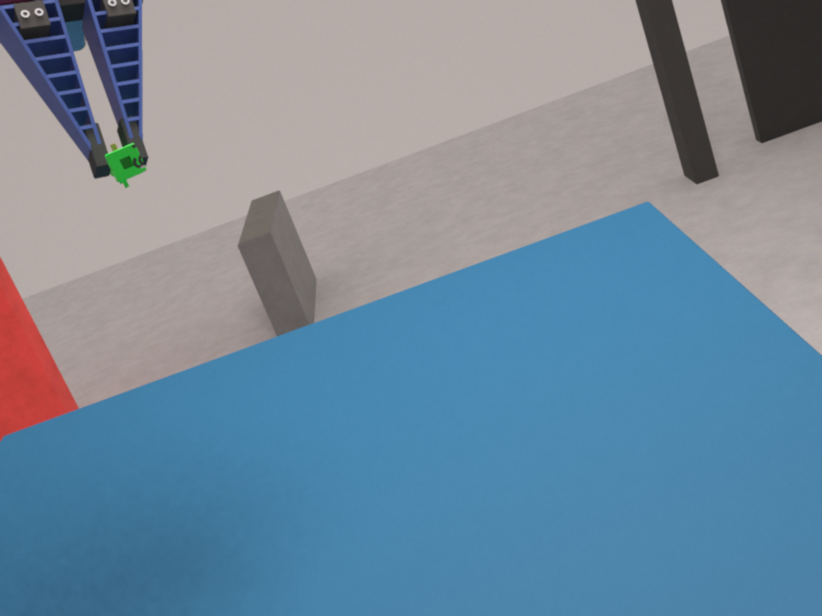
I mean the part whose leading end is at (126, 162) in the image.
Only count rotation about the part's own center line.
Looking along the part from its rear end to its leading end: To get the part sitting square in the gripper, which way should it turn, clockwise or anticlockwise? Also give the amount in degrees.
12° anticlockwise

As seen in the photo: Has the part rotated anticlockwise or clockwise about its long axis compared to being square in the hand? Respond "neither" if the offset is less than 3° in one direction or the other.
Anticlockwise

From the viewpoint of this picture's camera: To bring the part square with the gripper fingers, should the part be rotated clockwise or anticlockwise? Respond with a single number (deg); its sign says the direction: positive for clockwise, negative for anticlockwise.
12

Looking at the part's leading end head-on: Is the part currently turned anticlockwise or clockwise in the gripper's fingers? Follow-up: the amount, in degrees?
12° anticlockwise
